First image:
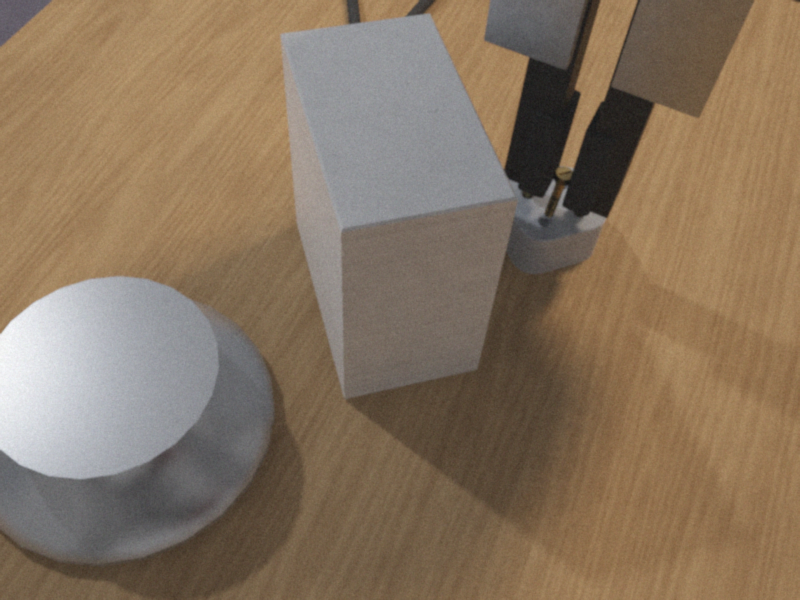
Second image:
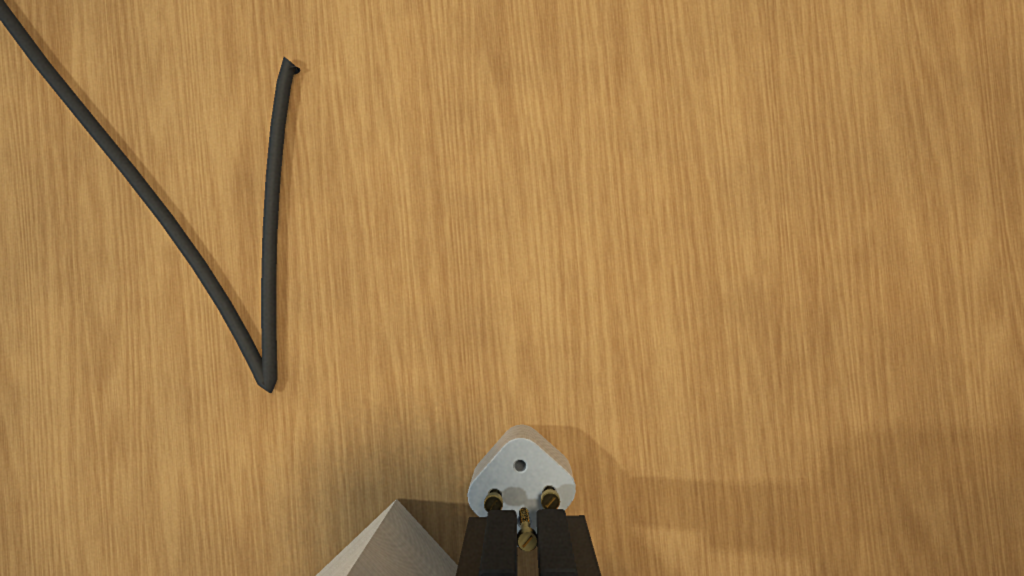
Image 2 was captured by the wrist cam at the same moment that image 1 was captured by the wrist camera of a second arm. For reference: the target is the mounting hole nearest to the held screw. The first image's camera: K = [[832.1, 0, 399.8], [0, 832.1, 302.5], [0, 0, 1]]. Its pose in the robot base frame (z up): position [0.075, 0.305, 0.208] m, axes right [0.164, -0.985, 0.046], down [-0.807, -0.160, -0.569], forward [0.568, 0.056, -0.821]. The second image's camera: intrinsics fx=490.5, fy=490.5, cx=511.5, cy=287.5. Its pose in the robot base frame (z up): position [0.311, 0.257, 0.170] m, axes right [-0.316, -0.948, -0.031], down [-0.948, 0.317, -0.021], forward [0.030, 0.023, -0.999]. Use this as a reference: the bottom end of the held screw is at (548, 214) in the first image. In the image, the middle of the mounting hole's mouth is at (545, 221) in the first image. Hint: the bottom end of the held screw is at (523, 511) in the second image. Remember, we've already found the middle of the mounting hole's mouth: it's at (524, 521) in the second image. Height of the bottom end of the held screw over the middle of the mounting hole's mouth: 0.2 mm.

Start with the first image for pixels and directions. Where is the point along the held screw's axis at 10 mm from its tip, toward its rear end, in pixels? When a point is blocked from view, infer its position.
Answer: (557, 192)

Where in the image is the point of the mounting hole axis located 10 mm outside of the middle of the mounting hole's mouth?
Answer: (551, 199)

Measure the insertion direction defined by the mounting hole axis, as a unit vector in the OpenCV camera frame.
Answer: [-0.05, 0.57, 0.82]

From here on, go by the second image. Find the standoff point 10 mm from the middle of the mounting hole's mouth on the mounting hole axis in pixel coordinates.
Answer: (523, 537)

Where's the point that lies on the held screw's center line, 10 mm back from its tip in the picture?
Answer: (525, 526)

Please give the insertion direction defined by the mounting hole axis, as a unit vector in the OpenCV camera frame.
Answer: [0.03, 0.02, 1.00]

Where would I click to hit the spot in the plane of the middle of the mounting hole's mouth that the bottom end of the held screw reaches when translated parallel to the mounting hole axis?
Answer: (523, 511)

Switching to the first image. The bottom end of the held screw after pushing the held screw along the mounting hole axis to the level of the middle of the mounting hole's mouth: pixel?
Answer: (548, 214)

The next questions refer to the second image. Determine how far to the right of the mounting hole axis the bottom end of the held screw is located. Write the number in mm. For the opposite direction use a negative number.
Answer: 0

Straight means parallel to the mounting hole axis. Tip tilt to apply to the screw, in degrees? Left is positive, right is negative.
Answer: -4°

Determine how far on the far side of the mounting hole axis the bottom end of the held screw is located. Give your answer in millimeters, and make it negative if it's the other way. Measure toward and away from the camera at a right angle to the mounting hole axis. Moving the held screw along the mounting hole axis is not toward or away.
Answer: -3

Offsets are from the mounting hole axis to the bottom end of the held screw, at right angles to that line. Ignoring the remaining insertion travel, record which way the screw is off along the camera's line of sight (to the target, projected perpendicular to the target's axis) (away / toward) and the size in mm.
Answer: Toward, 3 mm
